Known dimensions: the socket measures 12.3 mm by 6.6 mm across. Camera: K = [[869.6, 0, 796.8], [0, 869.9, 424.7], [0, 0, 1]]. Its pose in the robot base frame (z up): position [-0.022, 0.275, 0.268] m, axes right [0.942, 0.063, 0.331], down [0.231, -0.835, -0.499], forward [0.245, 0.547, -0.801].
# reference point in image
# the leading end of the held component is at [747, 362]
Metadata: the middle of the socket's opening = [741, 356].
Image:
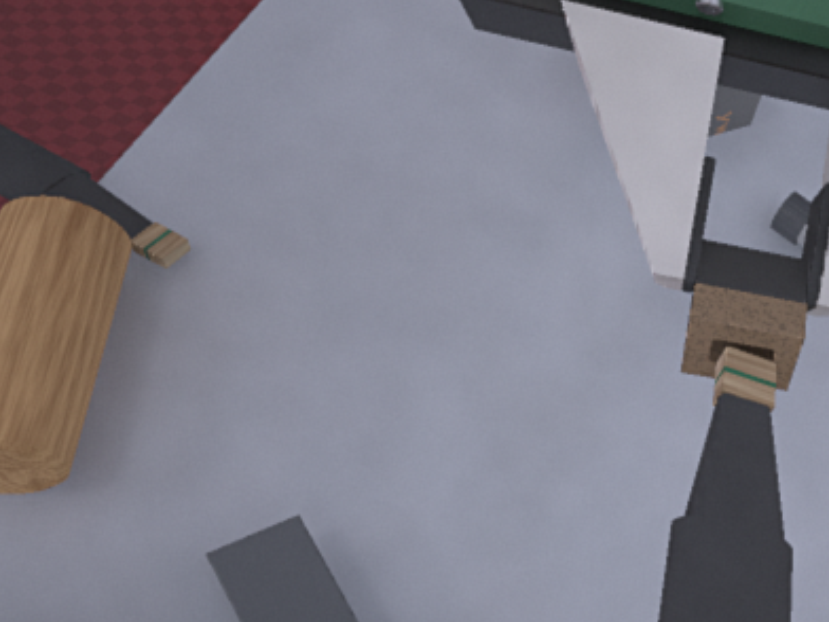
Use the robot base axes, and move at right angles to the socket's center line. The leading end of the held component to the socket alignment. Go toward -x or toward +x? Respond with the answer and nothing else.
-x

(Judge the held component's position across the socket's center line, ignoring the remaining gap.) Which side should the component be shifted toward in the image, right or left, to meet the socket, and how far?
Left, 1.2 mm

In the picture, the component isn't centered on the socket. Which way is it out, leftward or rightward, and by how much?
Rightward, 1.2 mm

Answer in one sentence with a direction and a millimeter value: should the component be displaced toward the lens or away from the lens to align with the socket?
It should be displaced 1.3 mm toward the lens.

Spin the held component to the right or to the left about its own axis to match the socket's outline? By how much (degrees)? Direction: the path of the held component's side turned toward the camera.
Left, 13°

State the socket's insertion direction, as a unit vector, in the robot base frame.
[0.00, 0.99, -0.11]

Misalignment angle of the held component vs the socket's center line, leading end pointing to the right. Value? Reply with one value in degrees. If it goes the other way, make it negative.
0

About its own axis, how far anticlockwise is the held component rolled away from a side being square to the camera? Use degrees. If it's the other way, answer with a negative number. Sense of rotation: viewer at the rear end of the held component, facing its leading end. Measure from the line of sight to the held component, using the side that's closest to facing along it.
-20

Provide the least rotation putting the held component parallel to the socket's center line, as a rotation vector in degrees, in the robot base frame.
[0, 0, 0]
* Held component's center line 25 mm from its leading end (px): [738, 465]
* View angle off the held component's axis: 47°
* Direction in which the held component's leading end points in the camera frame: [0.02, -0.78, 0.63]
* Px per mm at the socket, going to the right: 5.1

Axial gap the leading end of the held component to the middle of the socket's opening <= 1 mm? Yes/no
Yes
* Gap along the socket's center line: 0.0002 m
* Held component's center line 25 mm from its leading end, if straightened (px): [738, 464]
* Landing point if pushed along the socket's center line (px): [747, 361]
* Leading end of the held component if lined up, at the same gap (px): [741, 357]
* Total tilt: 0°
